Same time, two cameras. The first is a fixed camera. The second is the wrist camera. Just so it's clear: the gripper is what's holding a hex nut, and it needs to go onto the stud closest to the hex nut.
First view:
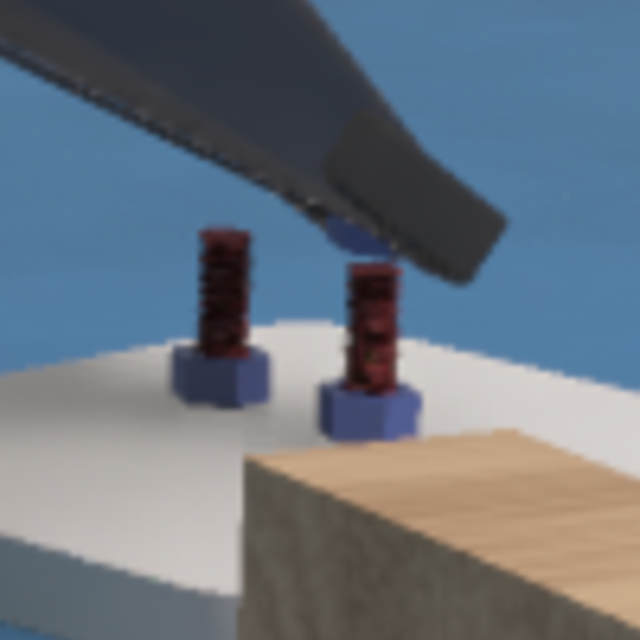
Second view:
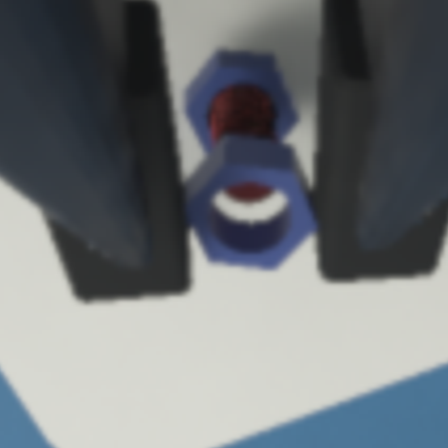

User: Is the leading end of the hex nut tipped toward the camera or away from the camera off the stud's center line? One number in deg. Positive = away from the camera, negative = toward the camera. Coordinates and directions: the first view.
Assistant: 2

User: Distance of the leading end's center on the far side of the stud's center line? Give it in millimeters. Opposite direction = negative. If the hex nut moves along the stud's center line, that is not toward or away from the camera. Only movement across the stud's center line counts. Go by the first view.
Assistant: 0.1
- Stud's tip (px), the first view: x=374, y=266
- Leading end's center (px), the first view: x=377, y=248
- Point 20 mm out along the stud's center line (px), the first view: x=383, y=72
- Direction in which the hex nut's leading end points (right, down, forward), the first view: [-0.15, 0.93, 0.33]
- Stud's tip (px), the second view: x=249, y=175
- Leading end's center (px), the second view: x=250, y=186
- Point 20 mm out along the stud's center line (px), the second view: x=264, y=298
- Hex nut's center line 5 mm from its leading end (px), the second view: x=250, y=218
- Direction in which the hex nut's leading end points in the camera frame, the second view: [0.03, -0.64, 0.77]
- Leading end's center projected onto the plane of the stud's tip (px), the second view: x=249, y=177
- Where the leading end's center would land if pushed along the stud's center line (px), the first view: x=376, y=266

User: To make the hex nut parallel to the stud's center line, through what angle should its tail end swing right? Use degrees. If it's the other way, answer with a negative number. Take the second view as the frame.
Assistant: 4
